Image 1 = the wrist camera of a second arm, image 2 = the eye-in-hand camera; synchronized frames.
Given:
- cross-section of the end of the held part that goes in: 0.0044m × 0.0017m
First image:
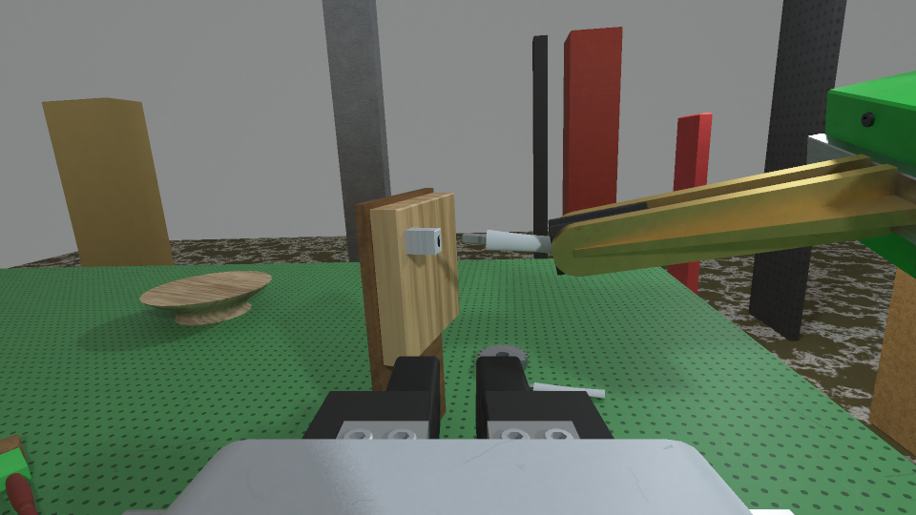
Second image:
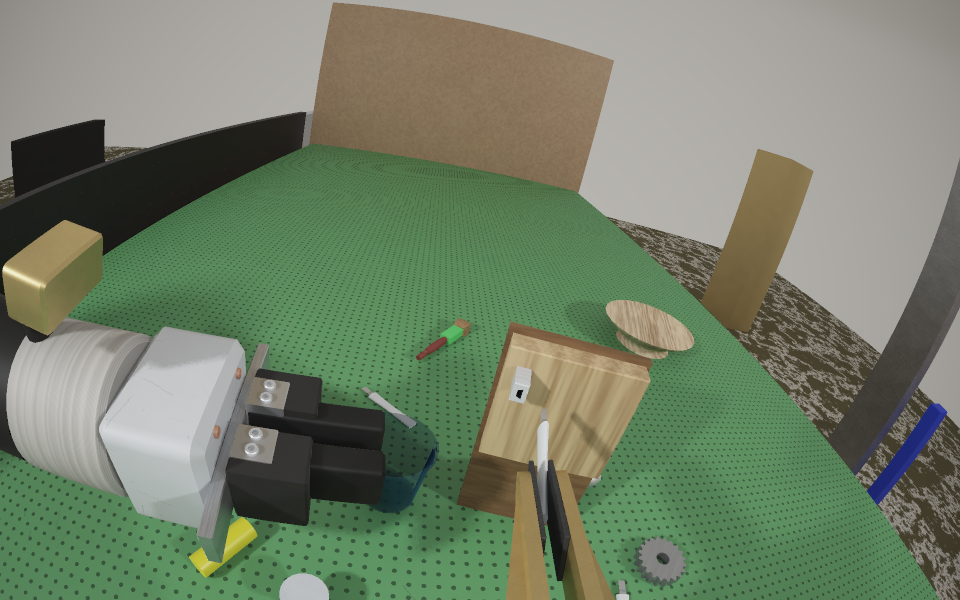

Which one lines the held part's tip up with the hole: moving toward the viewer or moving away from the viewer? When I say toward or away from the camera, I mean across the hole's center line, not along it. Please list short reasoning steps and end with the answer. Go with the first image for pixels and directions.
The first image: leading end at (462, 238), hole at (438, 241)
The second image: leading end at (543, 410), hole at (519, 393)
Let g be the gap along the axis, d the offset away from the first image's camera, and s the offset downward in the first image
s ≈ -1.6 mm
In the first image it looks 10.0 mm out along the axis: 0.93 g + 0.37 d = 10.0
In the second image it looks 10.8 mm across the axis (right is positive): 0.93 d - 0.36 s = 10.8
Solving: g = 6.4 mm, d = 11.0 mm
Final answer: Toward
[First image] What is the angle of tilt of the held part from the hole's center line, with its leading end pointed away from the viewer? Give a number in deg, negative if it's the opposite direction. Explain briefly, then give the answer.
If it were straight, the held part would be seen about 71° from end-on
It's seen about 74° from end-on
Its tail end leans 74 - 71 = 3° away from the viewer, so its leading end points toward the viewer
Final answer: -3
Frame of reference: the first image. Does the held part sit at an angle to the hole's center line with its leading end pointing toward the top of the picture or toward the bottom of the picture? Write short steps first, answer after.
Leading end at (462, 238)
30 mm back along its center line: (533, 243)
If it were straight, that would be at (533, 239)
The difference has a component of 3.7 px toward the bottom of the picture
At about 2.48 px/mm, that's 3.7 / 2.48 = 1.5 mm
Its tail end leans asin(1.5 / 30) = 3° that way, so its leading end points toward the top of the picture
Final answer: Up
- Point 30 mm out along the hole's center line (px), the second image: (512, 441)
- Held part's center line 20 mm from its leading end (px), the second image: (542, 445)
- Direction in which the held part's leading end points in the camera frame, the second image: [0.12, -0.48, 0.87]
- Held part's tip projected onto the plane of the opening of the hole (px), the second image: (543, 401)
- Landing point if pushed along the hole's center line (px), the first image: (448, 237)
